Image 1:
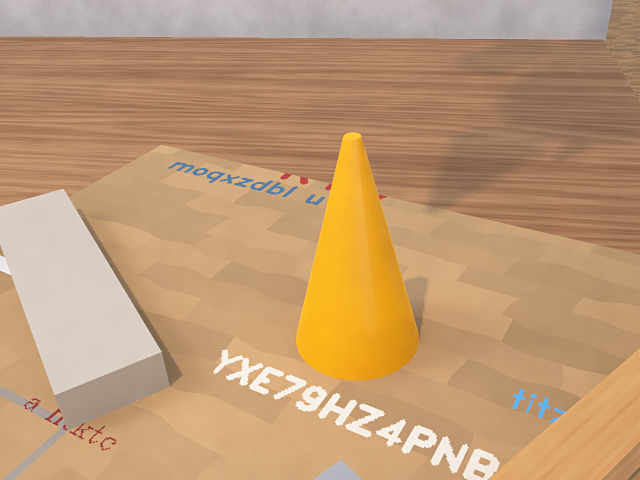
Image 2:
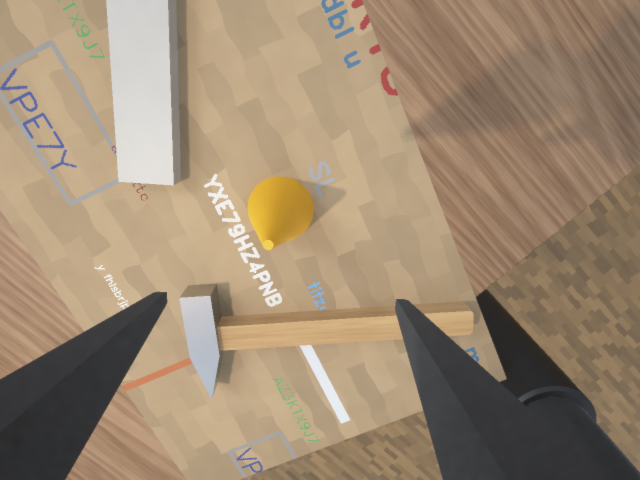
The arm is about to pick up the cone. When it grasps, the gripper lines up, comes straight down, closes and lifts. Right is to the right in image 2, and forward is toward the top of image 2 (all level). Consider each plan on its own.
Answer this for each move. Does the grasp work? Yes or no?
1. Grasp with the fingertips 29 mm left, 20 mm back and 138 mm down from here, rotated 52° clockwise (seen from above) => No
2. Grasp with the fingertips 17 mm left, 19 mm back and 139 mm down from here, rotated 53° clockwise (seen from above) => Yes
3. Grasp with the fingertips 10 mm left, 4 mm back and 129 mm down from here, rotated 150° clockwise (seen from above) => No
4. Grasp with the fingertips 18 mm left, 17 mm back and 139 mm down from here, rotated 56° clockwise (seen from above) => Yes
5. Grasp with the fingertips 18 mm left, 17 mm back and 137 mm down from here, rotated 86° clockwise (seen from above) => Yes
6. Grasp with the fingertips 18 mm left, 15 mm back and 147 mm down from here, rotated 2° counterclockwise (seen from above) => Yes
